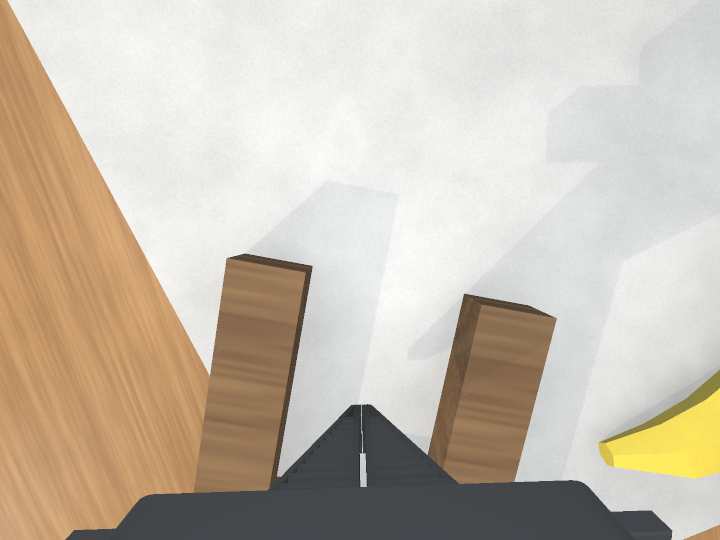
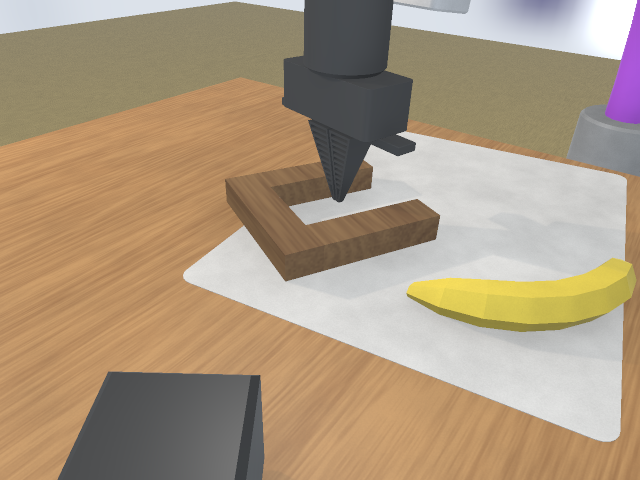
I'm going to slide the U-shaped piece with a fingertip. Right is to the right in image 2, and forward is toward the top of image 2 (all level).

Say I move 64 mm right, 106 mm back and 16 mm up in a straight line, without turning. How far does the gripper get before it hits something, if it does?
About 28 mm
